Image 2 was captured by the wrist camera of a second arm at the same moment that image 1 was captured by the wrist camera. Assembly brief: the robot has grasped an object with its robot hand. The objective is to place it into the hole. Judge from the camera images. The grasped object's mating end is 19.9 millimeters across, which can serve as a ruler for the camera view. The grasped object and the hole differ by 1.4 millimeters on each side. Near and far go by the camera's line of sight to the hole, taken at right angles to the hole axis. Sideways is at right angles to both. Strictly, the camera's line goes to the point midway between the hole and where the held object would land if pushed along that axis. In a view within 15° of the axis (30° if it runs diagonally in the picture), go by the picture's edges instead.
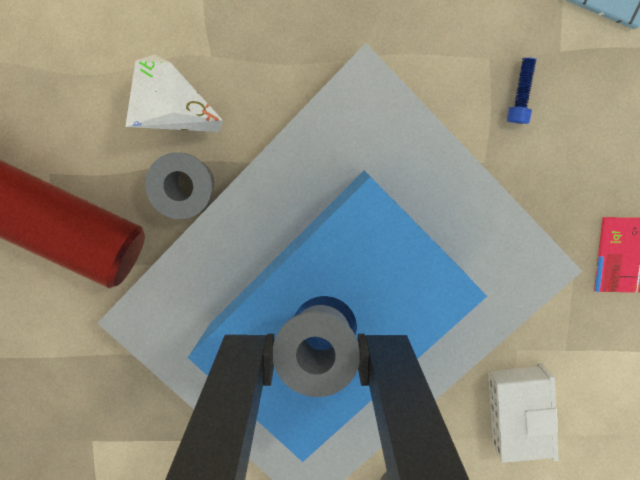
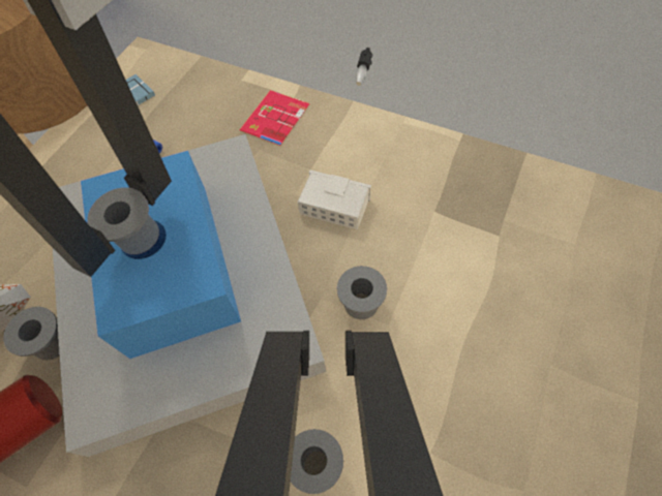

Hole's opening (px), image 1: (324, 327)
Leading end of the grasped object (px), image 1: (321, 333)
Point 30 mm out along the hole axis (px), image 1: (322, 362)
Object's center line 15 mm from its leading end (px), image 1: (317, 348)
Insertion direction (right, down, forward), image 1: [0.03, -0.19, 0.98]
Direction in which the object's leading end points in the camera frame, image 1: [0.08, -0.16, 0.98]
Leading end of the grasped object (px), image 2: (138, 235)
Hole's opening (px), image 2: (143, 238)
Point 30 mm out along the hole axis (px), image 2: (116, 204)
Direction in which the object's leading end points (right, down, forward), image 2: [0.09, 0.45, 0.89]
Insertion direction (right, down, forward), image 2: [0.04, 0.49, 0.87]
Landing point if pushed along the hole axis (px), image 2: (142, 240)
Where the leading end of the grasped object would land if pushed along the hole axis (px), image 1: (321, 328)
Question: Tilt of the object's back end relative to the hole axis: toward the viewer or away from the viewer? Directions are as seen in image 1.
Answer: Toward
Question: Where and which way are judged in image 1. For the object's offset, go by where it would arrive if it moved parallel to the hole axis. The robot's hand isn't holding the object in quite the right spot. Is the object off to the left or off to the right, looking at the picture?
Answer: It's off to the left.
